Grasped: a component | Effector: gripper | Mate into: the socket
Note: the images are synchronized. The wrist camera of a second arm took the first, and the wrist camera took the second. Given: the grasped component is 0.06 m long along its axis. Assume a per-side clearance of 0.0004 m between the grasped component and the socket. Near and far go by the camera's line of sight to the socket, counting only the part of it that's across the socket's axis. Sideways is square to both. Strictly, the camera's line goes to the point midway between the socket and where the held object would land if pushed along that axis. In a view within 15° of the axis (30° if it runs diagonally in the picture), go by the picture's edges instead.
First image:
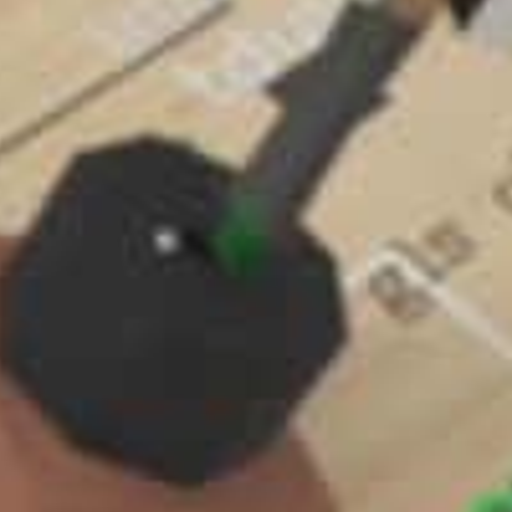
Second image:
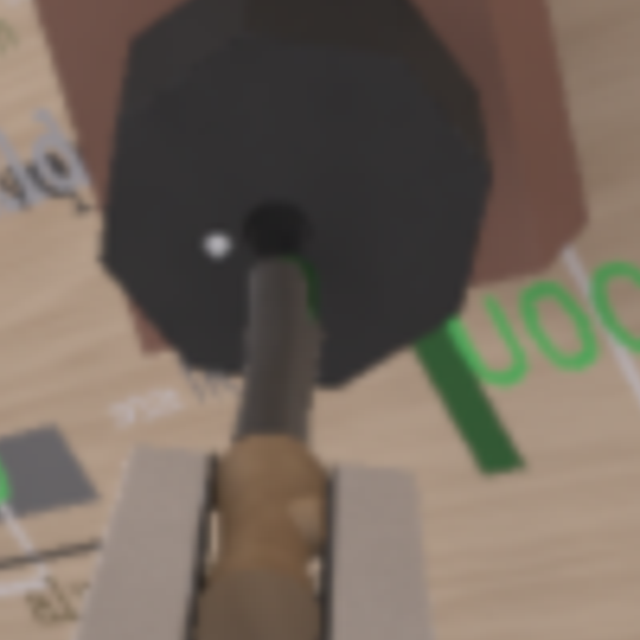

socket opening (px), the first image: (205, 246)
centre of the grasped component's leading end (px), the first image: (232, 254)
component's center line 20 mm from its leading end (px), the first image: (312, 128)
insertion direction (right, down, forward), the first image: [-0.48, 0.67, 0.56]
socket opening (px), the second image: (276, 230)
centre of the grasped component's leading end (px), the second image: (288, 281)
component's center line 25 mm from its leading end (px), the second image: (277, 401)
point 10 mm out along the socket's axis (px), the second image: (275, 275)
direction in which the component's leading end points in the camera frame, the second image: [0.06, -0.48, 0.87]
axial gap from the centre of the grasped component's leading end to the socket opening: 3.0 mm
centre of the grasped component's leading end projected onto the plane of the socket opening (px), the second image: (288, 267)
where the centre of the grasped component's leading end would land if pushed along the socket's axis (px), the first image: (220, 271)

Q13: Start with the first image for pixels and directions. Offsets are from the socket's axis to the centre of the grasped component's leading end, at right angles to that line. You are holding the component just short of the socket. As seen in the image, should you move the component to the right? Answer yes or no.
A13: No

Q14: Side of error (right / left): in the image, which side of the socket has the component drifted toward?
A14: Right

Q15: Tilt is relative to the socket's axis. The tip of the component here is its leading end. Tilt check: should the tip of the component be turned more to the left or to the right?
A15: left

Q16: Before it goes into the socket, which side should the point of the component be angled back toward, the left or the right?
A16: It should be angled back toward the left.

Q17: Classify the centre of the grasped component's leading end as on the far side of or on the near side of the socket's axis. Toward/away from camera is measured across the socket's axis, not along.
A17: near side

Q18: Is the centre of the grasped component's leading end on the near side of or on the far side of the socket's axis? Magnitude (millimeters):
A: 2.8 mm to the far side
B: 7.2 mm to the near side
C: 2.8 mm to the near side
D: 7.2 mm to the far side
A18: C
